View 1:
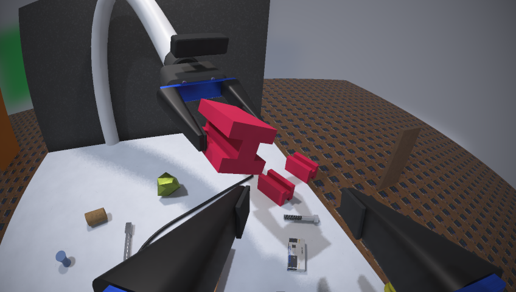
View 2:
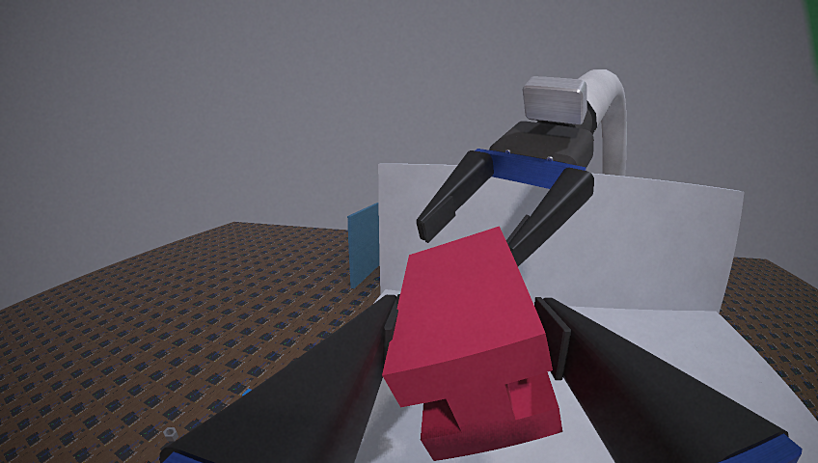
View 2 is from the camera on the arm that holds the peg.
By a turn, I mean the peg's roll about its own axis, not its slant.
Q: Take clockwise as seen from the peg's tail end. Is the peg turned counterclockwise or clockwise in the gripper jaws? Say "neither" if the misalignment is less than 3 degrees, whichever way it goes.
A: Counterclockwise
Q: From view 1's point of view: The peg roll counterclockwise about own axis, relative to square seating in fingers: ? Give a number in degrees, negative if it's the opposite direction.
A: -20
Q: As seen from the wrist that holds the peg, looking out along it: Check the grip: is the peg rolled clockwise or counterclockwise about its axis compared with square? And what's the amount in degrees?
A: Counterclockwise, 20 degrees
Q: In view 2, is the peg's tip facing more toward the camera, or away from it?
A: Away
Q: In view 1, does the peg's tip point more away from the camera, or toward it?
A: Toward
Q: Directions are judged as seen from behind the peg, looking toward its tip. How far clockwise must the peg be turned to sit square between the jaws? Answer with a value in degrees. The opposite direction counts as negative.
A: 20
